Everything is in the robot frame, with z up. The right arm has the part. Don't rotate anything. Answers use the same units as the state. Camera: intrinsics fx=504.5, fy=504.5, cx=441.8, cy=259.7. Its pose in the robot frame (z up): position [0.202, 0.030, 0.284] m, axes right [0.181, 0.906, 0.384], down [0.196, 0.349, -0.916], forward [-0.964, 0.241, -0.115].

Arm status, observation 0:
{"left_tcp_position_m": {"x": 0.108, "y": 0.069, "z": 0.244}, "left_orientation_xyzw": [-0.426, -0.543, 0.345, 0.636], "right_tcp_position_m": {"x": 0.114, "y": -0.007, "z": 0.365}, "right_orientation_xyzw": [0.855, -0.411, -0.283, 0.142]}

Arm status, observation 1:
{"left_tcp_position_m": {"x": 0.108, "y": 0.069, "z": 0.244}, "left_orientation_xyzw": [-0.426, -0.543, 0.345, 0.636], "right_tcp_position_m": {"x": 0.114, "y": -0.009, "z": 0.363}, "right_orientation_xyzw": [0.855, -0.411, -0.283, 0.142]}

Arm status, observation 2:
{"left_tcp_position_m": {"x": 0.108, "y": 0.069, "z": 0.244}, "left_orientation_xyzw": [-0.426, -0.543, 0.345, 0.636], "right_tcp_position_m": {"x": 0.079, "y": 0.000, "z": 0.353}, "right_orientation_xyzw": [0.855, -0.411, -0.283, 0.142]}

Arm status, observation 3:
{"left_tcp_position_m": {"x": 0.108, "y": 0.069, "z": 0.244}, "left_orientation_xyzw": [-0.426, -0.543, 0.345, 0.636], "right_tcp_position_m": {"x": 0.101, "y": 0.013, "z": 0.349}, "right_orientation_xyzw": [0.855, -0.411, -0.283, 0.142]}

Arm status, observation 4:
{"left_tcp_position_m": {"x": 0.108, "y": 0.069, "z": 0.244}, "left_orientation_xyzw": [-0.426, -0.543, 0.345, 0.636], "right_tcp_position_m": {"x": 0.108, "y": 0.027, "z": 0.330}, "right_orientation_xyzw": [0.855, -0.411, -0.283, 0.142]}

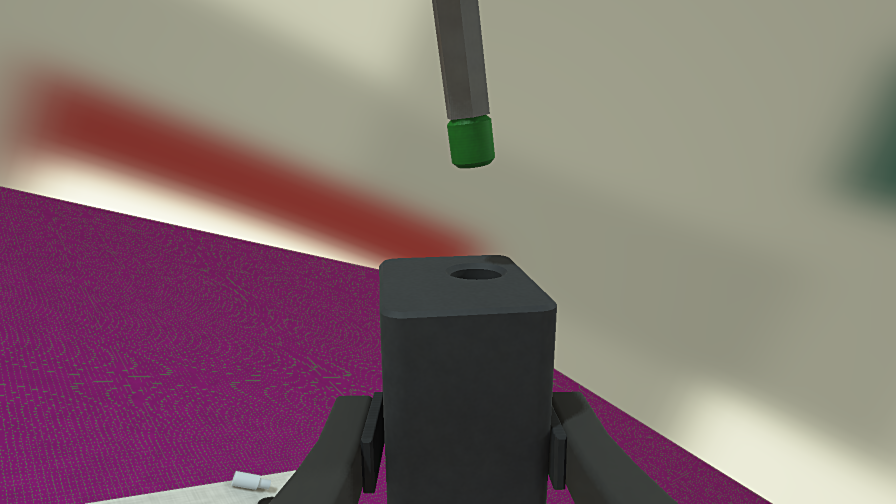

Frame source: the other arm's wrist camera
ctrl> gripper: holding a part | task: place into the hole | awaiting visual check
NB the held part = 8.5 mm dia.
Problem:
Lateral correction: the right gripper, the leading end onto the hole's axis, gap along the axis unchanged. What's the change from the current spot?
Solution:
{"x": 0.002, "y": 0.000, "z": 0.000}
